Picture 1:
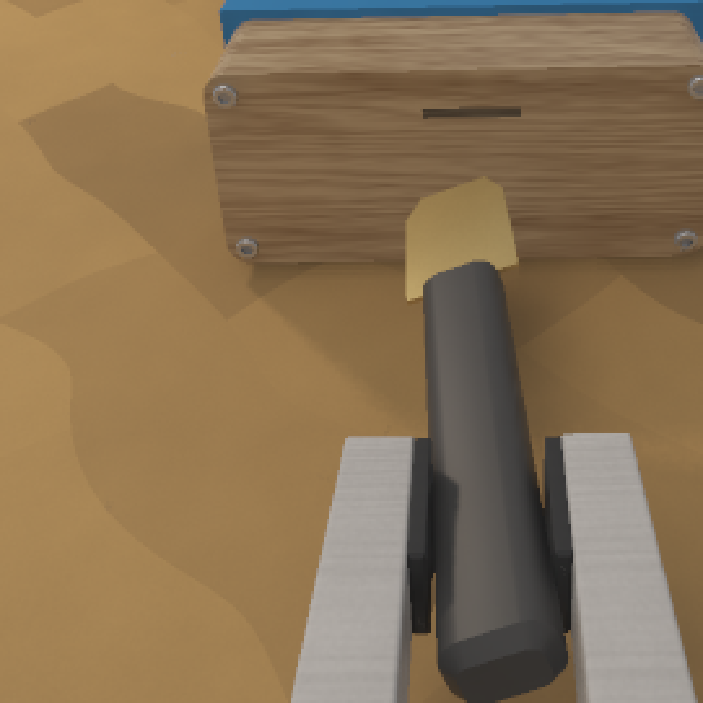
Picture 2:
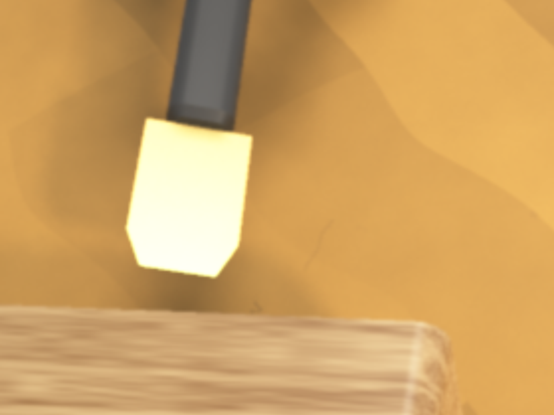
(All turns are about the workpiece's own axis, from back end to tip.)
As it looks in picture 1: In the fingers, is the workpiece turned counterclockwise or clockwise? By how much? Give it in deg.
19 degrees counterclockwise

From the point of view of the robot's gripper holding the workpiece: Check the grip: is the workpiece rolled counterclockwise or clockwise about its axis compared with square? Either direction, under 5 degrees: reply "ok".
Counterclockwise

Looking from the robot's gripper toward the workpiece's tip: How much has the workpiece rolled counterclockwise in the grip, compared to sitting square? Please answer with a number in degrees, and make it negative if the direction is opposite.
19

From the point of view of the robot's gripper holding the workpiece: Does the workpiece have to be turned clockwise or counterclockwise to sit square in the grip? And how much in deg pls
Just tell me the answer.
19 degrees clockwise
